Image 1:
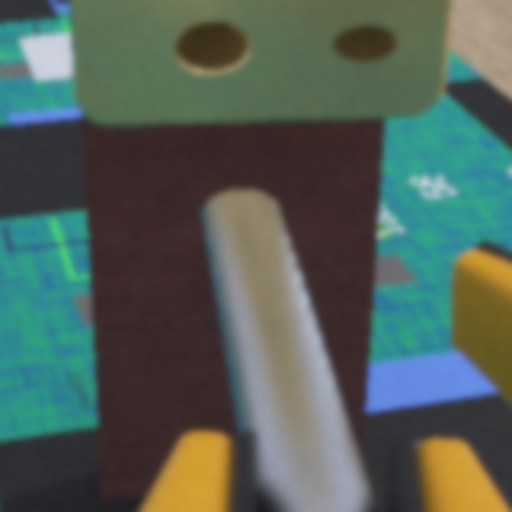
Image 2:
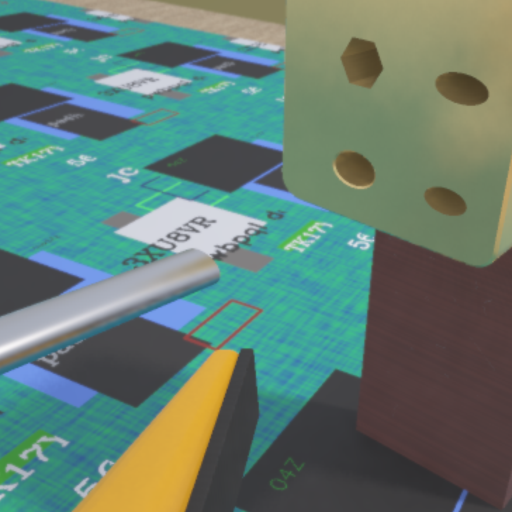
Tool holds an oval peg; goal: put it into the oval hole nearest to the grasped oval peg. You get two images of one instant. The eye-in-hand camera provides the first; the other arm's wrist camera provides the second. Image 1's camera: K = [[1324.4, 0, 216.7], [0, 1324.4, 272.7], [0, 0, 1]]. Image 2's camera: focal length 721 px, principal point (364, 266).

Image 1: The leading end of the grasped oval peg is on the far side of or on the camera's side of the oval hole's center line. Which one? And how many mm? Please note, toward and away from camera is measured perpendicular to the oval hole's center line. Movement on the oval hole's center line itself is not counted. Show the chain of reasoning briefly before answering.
Image 1: leading end at (240, 212), oval hole at (212, 47)
Image 2: leading end at (202, 266), oval hole at (353, 169)
Let g be the gap along the axis, d the offset away from image 1's camera, and s the offset to the right in image 1
s ≈ -0.9 mm
In image 1 it looks 20.0 mm out along the axis: 0.33 g + 0.94 d + 0.01 s = 20.0
In image 2 it looks 31.2 mm out along the axis: 0.64 g + 0.31 d - 0.7 s = 31.2
Solving: g = 45.1 mm, d = 5.4 mm
=> Far side, 5.4 mm
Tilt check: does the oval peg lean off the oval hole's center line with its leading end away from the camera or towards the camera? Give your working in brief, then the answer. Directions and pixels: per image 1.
If it were straight, the oval peg would be seen about 27° from end-on
It's seen about 22° from end-on
Its rear end leans 27 - 22 = 5° towards the camera, so its leading end points away from the camera
=> Away
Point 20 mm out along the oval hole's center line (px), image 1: (223, 96)
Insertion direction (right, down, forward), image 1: [-0.08, -0.48, 0.87]
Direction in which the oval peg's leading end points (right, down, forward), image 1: [-0.07, -0.41, 0.91]
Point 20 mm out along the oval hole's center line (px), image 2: (294, 196)
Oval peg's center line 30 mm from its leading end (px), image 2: (47, 326)
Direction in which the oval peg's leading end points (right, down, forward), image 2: [0.57, -0.29, 0.77]
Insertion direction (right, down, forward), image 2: [0.58, -0.36, 0.73]
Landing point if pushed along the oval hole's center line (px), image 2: (352, 192)
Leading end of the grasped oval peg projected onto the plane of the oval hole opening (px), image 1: (213, 81)
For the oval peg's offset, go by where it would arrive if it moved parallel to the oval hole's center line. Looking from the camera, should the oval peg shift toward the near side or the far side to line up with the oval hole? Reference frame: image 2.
Near side
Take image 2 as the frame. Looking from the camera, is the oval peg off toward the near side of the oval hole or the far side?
Far side
